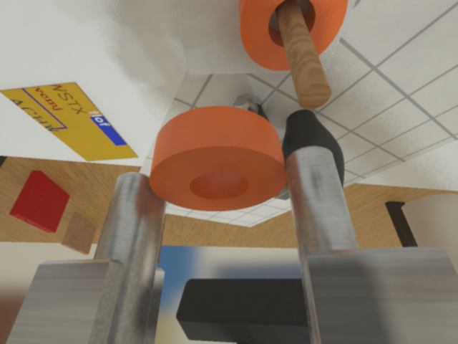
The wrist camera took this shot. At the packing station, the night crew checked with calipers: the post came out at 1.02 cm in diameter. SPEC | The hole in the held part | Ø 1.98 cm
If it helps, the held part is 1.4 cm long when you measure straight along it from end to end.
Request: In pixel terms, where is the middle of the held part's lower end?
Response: [218, 152]

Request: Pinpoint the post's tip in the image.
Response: [314, 97]

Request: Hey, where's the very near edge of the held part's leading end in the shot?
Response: [198, 107]

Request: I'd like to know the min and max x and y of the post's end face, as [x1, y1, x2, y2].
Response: [298, 83, 331, 109]

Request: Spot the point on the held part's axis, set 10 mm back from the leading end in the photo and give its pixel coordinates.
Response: [219, 175]

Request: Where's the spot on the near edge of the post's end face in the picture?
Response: [316, 84]

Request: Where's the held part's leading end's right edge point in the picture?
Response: [279, 141]

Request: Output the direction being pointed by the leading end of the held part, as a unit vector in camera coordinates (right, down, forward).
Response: [-0.05, -0.85, 0.52]

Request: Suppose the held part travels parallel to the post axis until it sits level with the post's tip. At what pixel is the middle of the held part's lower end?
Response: [219, 133]

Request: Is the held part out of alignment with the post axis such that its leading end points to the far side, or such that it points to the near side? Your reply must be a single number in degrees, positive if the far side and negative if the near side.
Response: 0

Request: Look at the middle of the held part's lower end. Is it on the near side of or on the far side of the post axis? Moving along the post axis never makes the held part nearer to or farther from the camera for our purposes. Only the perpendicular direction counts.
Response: Far side

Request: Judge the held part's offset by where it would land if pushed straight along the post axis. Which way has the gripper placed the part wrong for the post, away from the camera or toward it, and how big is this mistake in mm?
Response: Away from the camera, 9.8 mm.
